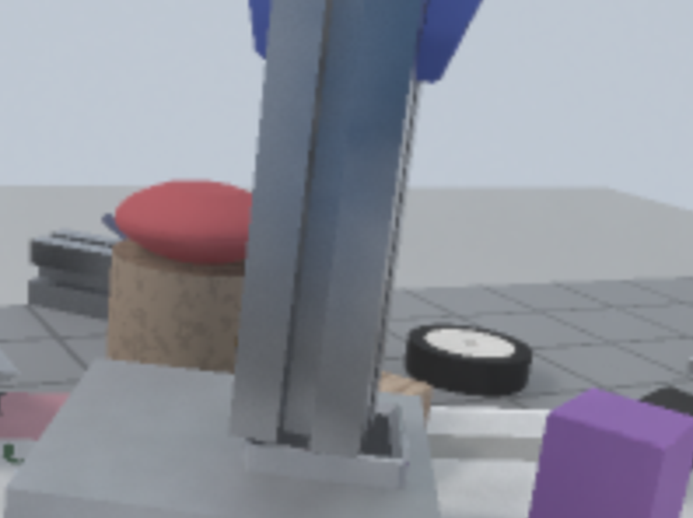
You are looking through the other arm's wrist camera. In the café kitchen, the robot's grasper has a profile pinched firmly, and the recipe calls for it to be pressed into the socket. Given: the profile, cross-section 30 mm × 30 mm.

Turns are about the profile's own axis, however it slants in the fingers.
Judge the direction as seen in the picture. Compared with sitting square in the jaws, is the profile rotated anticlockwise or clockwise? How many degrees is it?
0°
